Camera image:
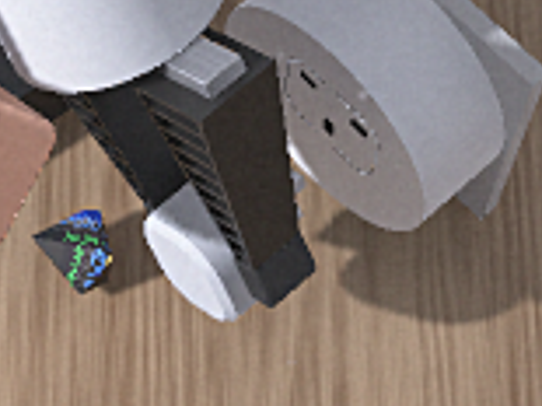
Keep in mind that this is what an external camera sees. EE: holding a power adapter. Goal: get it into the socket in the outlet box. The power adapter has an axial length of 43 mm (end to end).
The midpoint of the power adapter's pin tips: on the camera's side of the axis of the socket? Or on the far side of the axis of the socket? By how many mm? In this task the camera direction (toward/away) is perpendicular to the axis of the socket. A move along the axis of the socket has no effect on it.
Unclear from this view: somewhere between 9.0 mm to the camera's side and 4.0 mm to the far side. A closer look or another angle would help.
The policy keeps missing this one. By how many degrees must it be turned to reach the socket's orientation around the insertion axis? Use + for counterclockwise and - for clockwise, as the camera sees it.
-34°
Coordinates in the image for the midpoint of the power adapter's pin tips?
(287, 186)
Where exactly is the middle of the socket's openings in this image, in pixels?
(330, 117)
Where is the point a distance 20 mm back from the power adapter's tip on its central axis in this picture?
(240, 226)
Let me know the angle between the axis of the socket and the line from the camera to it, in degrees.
69
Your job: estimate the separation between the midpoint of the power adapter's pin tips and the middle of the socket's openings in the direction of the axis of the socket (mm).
25.6
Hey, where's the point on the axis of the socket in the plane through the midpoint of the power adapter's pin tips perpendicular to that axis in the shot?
(271, 167)
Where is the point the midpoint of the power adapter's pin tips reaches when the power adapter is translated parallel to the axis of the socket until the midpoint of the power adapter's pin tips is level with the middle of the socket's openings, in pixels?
(347, 135)
